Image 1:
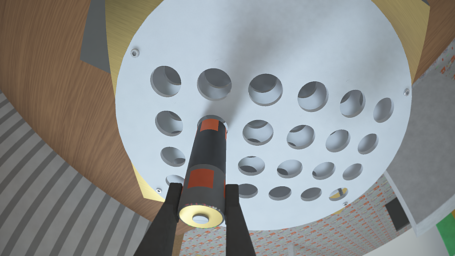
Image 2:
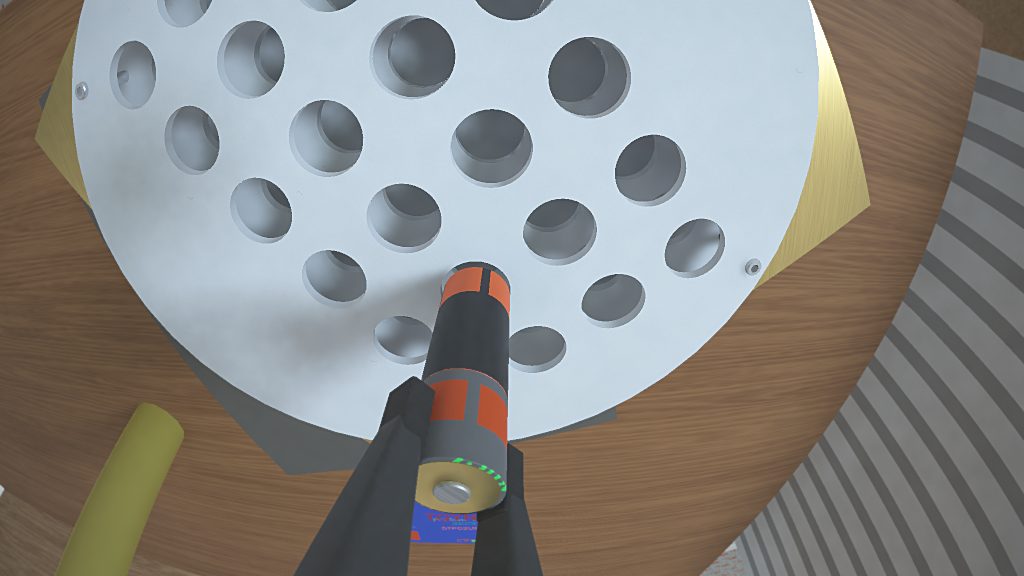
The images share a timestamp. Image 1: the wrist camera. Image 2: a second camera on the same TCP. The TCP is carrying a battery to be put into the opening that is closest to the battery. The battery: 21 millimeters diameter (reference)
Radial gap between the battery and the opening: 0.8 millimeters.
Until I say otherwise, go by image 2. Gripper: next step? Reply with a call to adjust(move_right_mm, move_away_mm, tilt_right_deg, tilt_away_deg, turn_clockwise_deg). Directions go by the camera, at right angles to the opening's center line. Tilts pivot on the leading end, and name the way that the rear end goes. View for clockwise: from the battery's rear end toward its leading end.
adjust(-0.4, 0.4, 4, 2, 0)
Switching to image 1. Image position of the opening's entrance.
(212,128)
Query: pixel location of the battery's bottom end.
(211,131)
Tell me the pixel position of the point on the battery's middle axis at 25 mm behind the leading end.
(208,153)
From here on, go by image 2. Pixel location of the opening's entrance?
(475,291)
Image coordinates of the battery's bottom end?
(476,295)
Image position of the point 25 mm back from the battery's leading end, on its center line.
(469,345)
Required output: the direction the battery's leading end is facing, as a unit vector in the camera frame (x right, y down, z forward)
[0.01, -0.52, 0.85]
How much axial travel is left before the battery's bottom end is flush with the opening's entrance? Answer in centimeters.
0.28 cm
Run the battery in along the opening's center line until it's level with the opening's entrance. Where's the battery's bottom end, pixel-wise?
(476,290)
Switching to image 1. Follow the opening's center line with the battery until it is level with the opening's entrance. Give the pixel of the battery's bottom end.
(212,129)
